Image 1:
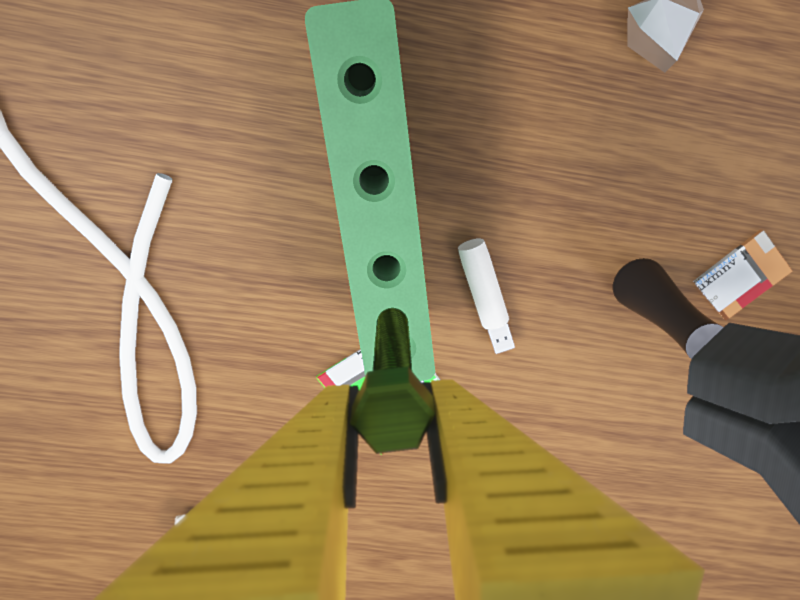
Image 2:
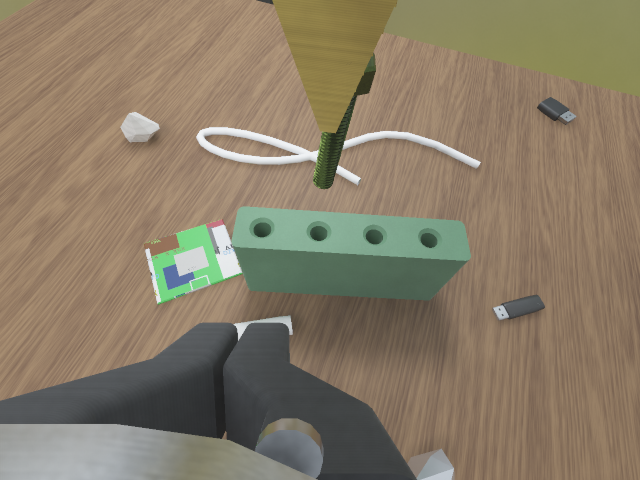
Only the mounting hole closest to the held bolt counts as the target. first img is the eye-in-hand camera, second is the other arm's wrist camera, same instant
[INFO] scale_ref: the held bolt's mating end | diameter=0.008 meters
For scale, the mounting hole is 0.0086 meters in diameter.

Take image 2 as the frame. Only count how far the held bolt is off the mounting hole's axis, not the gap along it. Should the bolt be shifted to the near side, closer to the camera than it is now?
No
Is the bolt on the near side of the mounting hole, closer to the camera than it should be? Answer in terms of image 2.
Yes
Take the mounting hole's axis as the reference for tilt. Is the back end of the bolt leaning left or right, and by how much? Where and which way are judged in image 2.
Right, 5.8°
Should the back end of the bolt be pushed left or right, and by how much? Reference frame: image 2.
Left, 5.8°
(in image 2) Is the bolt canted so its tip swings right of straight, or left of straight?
Left
